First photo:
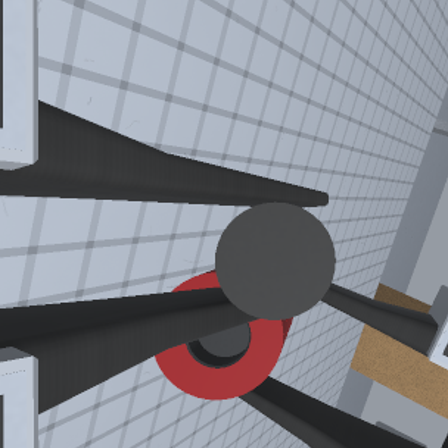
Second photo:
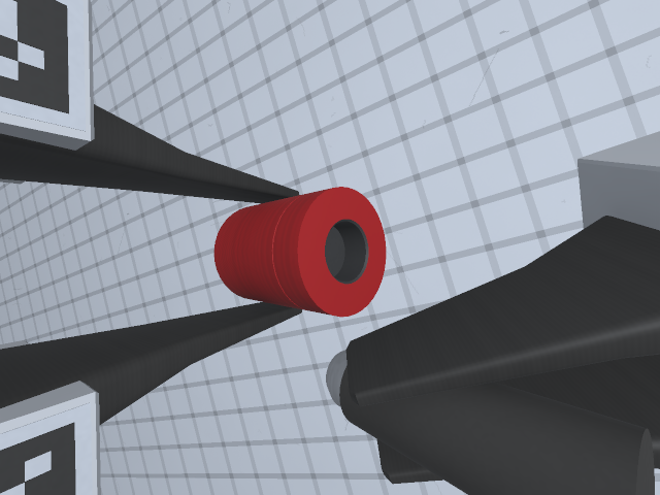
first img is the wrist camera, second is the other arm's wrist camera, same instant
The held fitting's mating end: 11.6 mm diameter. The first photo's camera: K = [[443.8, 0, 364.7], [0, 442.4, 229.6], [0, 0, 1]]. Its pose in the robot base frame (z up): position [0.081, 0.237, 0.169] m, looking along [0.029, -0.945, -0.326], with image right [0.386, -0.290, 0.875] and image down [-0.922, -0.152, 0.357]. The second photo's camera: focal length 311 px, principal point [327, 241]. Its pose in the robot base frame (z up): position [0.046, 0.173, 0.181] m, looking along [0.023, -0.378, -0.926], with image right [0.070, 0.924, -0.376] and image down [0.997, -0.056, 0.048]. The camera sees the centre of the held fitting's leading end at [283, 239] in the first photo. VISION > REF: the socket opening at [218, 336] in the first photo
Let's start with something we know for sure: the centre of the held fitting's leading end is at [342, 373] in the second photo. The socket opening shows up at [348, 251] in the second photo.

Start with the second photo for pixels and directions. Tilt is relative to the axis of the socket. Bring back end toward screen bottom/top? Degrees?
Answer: Toward screen top, 2°
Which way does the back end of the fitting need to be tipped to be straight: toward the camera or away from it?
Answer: The back end needs to be tipped away from the camera.
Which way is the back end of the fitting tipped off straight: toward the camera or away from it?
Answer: The back end is tipped toward the camera.
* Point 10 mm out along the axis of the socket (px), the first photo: [205, 348]
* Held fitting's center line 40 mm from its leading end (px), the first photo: [277, 258]
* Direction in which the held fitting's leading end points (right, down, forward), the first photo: [-0.16, -0.04, 0.99]
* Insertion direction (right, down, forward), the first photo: [-0.09, 0.00, 1.00]
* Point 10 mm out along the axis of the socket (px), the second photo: [386, 250]
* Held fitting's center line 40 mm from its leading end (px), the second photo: [592, 484]
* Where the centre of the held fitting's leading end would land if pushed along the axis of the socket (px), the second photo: [341, 372]
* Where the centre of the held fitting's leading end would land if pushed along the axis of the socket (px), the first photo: [283, 239]
